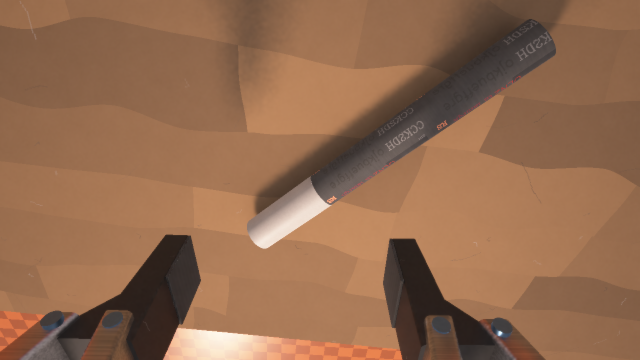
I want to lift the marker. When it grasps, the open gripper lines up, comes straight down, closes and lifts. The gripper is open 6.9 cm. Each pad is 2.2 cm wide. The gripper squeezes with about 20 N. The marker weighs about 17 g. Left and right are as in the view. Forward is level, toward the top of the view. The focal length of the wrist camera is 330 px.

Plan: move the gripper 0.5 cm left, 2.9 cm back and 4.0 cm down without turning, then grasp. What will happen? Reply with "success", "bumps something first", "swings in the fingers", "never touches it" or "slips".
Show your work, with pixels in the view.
Open fingertips: [223, 247] and [358, 249]
Their height above the table: 0.6 cm
Way in: clear.
The fingers overlap it by 1.0 cm from their tips.
They meet a corner or a slope.
That's too steep for friction to hold.
Answer: slips

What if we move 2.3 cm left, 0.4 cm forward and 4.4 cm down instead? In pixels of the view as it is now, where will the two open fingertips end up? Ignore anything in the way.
[176, 187] and [322, 189]

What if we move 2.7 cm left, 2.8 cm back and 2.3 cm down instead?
[166, 268] and [314, 270]

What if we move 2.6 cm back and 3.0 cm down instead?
[227, 254] and [370, 256]
